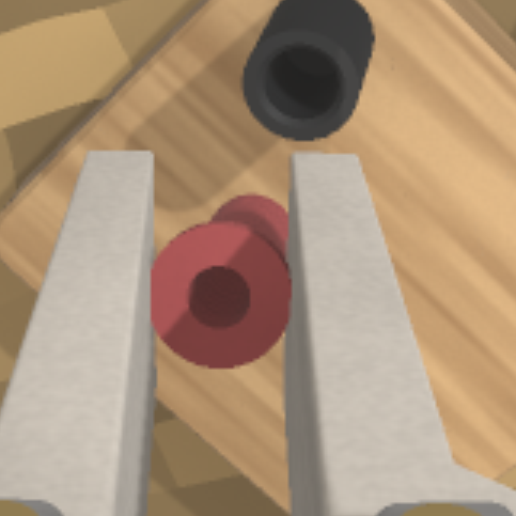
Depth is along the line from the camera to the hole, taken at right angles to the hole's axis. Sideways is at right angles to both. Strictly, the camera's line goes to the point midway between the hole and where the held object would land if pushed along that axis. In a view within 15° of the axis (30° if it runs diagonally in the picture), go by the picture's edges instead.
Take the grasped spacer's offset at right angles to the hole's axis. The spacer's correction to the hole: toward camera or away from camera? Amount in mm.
Toward camera, 3.7 mm.

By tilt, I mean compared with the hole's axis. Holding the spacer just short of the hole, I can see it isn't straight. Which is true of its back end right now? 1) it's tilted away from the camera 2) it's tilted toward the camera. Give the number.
2
